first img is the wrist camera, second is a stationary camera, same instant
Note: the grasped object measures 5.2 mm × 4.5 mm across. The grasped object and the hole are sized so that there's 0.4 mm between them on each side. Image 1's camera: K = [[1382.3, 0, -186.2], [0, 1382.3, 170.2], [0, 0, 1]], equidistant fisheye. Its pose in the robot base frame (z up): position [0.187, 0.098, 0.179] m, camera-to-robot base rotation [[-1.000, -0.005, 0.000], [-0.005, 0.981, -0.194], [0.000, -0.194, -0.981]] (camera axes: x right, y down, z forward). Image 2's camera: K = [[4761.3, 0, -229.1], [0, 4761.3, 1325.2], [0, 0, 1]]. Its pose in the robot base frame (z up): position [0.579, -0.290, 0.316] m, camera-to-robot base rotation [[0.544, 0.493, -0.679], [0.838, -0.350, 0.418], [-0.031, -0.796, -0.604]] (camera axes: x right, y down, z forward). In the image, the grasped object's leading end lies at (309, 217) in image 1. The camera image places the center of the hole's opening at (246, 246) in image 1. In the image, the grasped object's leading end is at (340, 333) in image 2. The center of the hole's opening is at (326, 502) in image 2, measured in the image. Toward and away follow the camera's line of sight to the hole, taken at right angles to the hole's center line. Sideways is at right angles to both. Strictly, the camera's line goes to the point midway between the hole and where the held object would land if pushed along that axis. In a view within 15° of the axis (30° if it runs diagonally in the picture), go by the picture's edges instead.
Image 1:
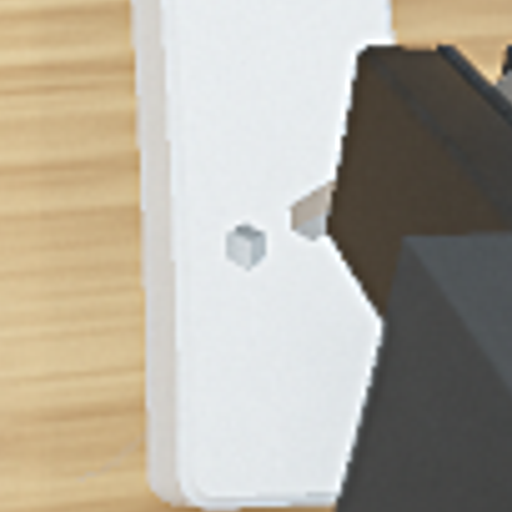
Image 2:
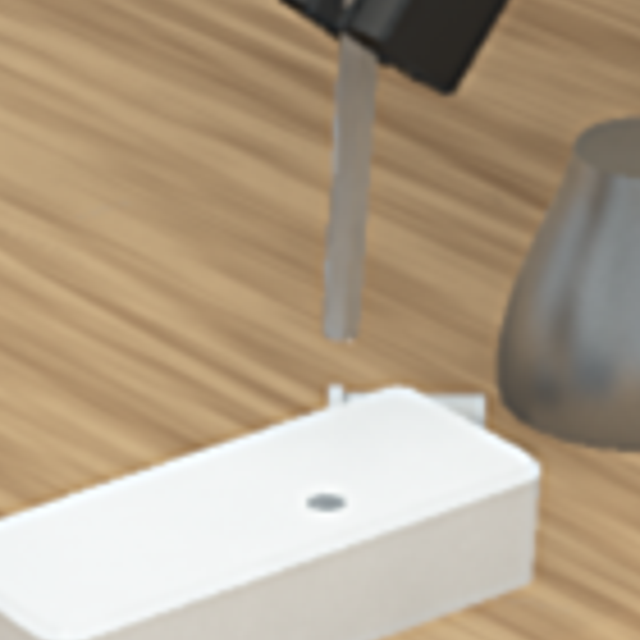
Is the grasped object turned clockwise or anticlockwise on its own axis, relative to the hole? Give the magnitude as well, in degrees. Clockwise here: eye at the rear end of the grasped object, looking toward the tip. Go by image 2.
Can't tell exactly from this view: somewhere between 12° clockwise and 16° anticlockwise. I'd look again from closer, or from another side.
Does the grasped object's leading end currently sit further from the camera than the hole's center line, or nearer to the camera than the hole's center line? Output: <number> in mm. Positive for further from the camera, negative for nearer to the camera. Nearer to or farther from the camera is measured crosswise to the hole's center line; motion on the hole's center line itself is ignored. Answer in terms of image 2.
0
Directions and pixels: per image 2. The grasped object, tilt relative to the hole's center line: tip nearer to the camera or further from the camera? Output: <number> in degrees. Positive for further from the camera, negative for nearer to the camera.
1
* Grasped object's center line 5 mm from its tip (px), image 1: (324, 209)
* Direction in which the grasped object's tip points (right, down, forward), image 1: [0.03, 0.19, 0.98]
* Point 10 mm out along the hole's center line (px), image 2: (329, 434)
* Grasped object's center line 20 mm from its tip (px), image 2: (349, 190)
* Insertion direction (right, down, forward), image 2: [0.03, 0.80, 0.60]
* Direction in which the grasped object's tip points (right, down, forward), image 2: [0.01, 0.78, 0.62]
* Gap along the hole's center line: 25 mm
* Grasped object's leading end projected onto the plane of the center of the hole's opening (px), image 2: (332, 503)
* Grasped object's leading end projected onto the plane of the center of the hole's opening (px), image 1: (240, 250)
